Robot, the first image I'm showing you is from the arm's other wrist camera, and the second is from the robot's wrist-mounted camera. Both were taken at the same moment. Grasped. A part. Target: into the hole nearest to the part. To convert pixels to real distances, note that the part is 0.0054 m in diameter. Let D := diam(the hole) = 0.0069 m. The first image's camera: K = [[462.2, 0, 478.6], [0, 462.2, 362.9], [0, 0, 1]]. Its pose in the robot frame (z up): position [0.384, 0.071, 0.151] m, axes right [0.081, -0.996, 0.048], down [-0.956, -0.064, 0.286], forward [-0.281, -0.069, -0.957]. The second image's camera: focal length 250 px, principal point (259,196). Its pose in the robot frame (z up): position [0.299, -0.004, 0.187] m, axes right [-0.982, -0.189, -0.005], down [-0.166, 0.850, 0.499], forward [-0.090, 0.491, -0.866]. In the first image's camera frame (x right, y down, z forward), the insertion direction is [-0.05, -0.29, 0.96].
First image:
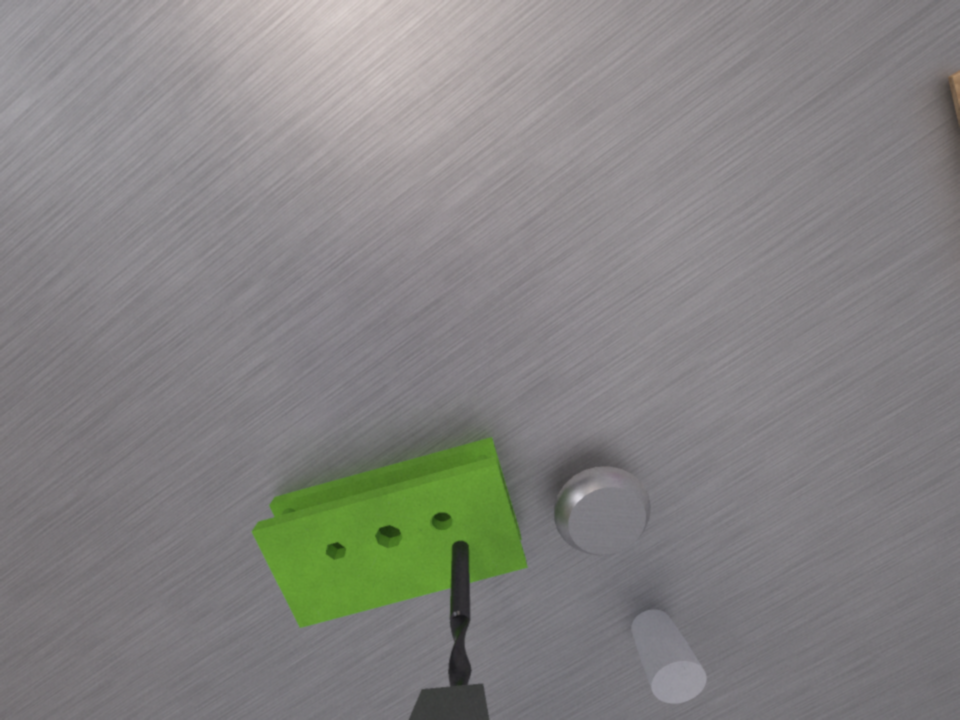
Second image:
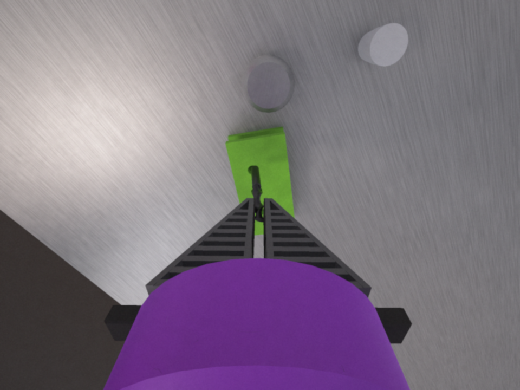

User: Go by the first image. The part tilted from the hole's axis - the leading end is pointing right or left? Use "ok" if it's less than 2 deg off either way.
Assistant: ok
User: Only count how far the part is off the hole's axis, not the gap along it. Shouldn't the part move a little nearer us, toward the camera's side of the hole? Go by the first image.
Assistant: Yes
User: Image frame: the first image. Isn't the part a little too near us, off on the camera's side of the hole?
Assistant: No
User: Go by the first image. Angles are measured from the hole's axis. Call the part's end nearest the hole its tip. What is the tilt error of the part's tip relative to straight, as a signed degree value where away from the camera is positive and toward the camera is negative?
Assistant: -4°
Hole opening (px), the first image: (442,522)
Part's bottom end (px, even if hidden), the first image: (460,546)
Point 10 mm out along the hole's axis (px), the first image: (441,542)
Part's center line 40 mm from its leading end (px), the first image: (459,673)
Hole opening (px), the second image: (252,170)
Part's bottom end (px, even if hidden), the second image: (254,168)
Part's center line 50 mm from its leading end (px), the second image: (259,209)
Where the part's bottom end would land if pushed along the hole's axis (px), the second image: (255,162)
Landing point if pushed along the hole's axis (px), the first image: (460,524)
